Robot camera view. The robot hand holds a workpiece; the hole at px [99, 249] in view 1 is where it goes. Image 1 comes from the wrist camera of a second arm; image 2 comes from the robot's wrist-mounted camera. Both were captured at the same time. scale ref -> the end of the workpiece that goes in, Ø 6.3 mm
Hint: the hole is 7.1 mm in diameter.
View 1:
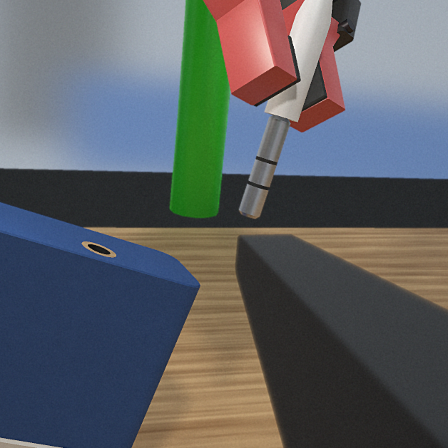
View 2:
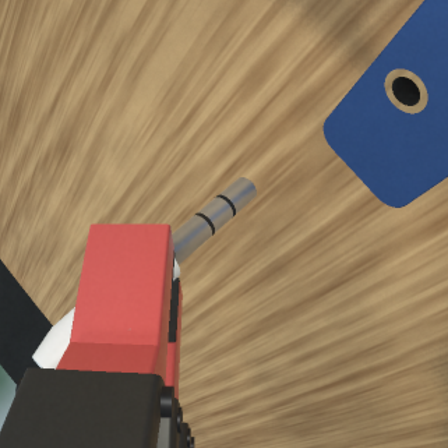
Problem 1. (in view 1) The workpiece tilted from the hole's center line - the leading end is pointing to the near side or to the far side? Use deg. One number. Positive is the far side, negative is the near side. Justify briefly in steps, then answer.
Leading end at (248, 216)
50 mm back along its center line: (303, 48)
If it were straight, that would be at (318, 53)
The difference has a component of 0.3 px to the near side
At about 0.67 px/mm, that's 0.3 / 0.67 = 0.4 mm
Its rear end leans asin(0.4 / 50) = 0° that way
=> 0
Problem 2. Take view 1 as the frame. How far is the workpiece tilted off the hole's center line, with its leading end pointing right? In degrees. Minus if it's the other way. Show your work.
Leading end at (248, 216)
50 mm back along its center line: (303, 48)
If it were straight, that would be at (318, 53)
The difference has a component of 15.5 px left
At about 3.58 px/mm, that's 15.5 / 3.58 = 4.3 mm
Its rear end leans asin(4.3 / 50) = 5° that way, so its leading end points right
=> 5
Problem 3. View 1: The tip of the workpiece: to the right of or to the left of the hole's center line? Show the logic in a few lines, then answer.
Leading end at (248, 216), hole at (99, 249)
Gap along the axis ≈ 25.0 mm
Pushed straight in, it lands at (215, 292)
Its miss has a component of 123.9 px right
Scale that way ≈ 3.4 px/mm
Offset = 123.9 / 3.4 = 36.4 mm
=> Right
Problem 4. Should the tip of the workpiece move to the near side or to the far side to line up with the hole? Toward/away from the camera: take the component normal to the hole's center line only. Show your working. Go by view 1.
View 1: leading end at (248, 216), hole at (99, 249)
View 2: leading end at (249, 185), hole at (405, 91)
Let g be the gap along the axis, d the offset away from view 1's camera, and s the offset to the right in view 1
s ≈ 36.5 mm
In view 1 it looks 24.8 mm out along the axis: 0.97 g + 0.25 d - 0.03 s = 24.8
In view 2 it looks -7.8 mm across the axis (down is positive): 0.93 d - 0.36 s = -7.8
Solving: g = 25.2 mm, d = 5.7 mm
=> Near side
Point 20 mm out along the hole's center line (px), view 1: (124, 186)
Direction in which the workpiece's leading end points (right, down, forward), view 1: [-0.29, 0.95, 0.15]
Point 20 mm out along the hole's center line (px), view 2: (357, 133)
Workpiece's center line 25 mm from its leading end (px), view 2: (179, 245)
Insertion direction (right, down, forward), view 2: [0.69, -0.63, 0.35]
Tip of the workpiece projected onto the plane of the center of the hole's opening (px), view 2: (310, 136)
